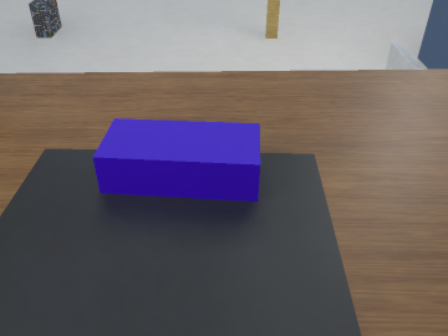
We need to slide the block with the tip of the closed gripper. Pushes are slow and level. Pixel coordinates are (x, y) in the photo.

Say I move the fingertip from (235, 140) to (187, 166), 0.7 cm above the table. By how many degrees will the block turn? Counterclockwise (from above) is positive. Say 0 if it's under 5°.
-15
